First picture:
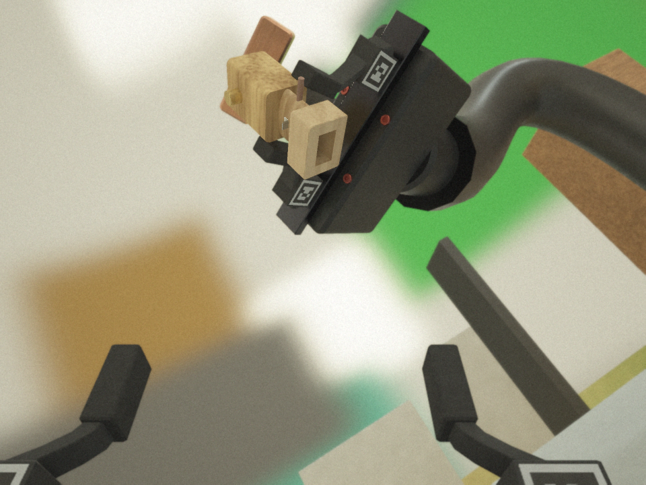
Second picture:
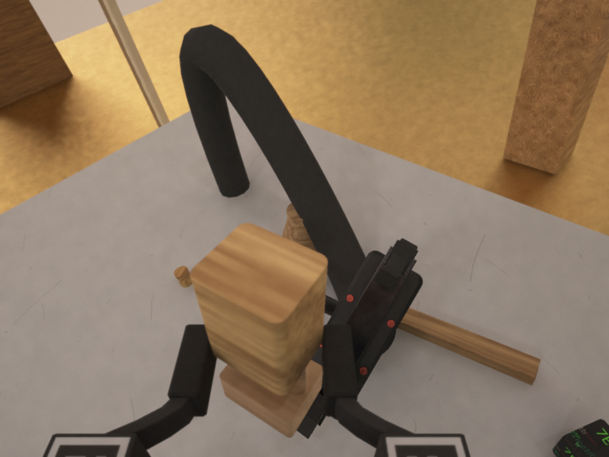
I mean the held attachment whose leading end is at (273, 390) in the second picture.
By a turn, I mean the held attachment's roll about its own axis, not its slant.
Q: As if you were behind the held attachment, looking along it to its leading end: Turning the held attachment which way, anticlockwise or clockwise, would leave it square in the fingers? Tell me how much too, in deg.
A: Anticlockwise, 31 deg

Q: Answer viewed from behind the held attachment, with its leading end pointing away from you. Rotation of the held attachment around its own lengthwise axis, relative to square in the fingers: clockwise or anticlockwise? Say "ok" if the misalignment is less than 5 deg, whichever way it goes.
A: Clockwise

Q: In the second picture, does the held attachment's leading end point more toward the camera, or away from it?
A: Away
